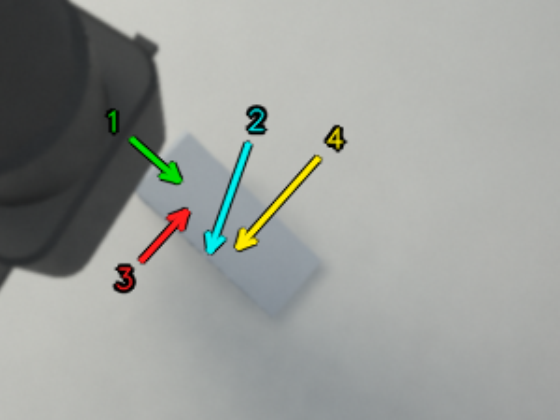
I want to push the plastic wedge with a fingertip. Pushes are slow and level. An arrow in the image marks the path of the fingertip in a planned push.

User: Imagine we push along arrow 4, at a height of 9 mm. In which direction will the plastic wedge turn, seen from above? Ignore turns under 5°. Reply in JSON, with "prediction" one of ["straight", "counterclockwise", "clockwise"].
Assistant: {"prediction": "clockwise"}
